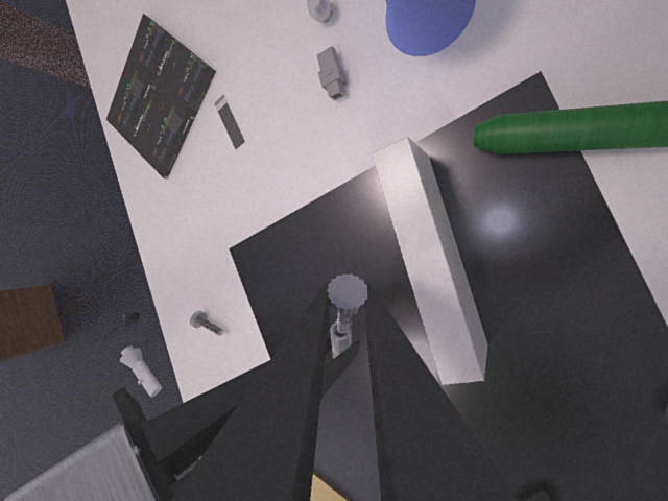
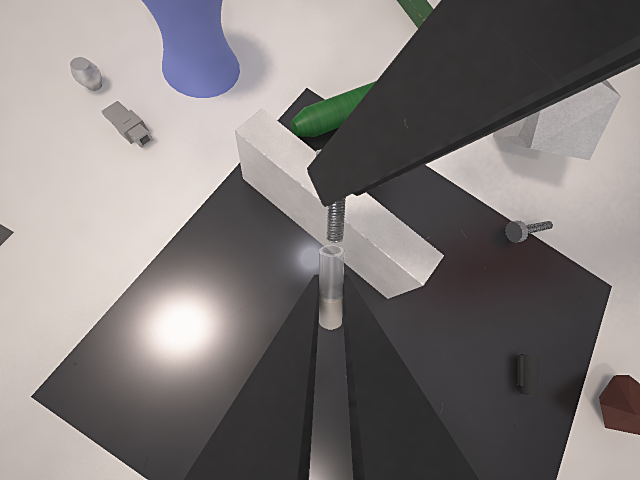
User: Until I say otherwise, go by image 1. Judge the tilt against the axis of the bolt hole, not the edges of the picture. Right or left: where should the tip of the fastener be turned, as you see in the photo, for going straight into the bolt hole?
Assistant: right
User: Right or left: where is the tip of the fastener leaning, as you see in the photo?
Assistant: left
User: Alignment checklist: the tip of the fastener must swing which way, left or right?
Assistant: right
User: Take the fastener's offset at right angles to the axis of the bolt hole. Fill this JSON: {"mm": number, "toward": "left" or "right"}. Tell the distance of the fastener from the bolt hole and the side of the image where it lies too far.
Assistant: {"mm": 2, "toward": "right"}
